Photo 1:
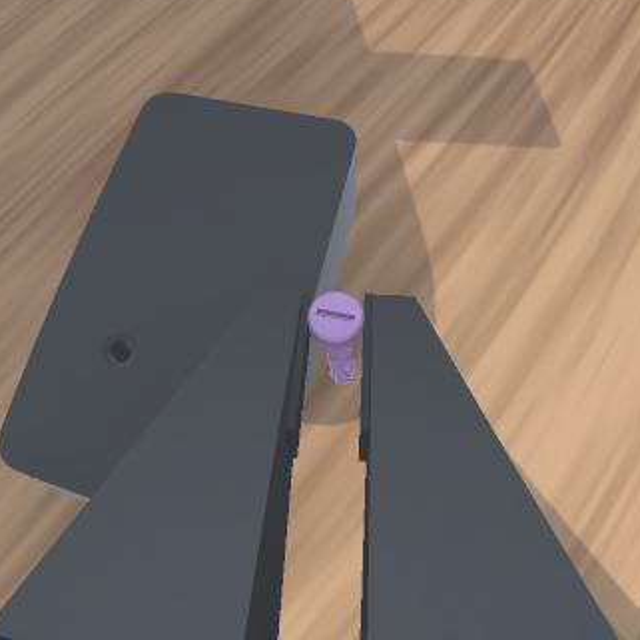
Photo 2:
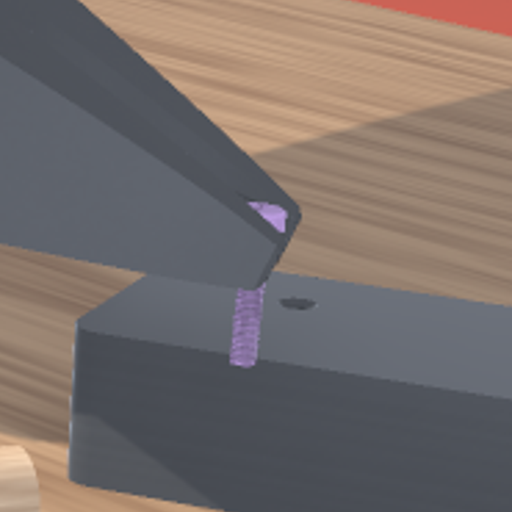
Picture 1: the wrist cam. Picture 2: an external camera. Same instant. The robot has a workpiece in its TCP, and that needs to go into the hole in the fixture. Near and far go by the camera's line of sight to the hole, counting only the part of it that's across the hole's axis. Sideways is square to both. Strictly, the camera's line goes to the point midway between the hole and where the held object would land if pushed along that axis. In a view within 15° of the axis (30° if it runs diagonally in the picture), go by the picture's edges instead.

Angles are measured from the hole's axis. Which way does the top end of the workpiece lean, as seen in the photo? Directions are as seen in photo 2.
Right
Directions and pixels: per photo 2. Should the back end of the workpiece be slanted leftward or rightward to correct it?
It should be slanted leftward.
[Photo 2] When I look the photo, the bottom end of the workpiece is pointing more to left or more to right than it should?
left
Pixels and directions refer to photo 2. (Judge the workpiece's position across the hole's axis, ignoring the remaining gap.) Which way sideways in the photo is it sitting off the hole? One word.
left
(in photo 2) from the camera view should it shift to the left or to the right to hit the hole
to the right
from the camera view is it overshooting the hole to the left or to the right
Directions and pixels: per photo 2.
to the left
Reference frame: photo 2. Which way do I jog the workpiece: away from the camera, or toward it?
away
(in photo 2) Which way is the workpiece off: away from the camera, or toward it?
toward
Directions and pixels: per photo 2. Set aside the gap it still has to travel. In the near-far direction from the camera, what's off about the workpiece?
It's too near the camera.
